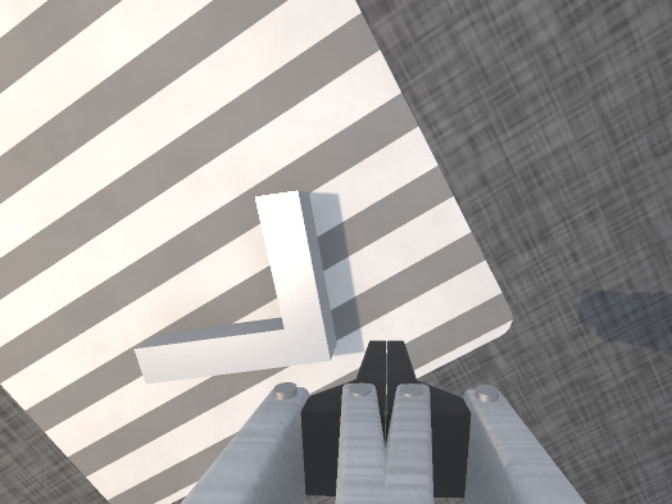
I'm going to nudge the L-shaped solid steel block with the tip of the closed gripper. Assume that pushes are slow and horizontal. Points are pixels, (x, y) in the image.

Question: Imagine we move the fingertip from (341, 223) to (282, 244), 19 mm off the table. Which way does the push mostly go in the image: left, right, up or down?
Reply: left

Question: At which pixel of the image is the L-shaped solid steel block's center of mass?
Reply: (262, 313)

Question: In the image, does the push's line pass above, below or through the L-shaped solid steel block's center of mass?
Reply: Above it

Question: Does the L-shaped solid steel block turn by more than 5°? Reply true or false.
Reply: true
